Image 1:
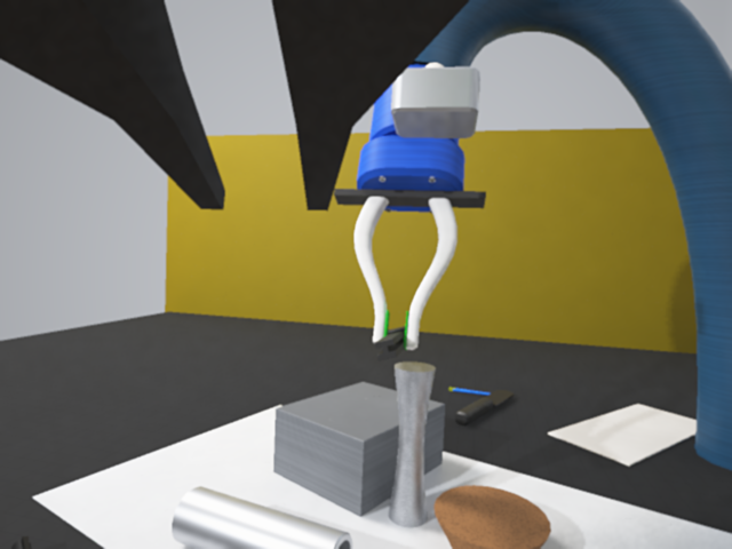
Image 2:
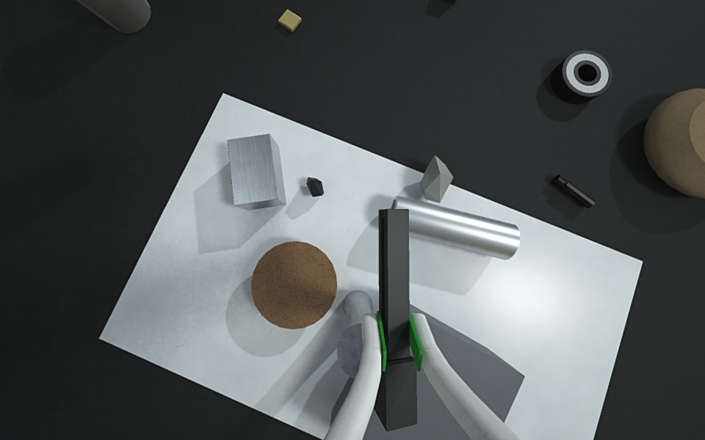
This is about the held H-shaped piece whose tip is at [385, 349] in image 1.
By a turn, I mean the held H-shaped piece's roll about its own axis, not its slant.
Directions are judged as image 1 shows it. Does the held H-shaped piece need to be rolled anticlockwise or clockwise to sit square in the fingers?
clockwise
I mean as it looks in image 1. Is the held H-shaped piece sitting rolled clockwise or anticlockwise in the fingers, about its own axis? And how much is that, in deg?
16 deg anticlockwise
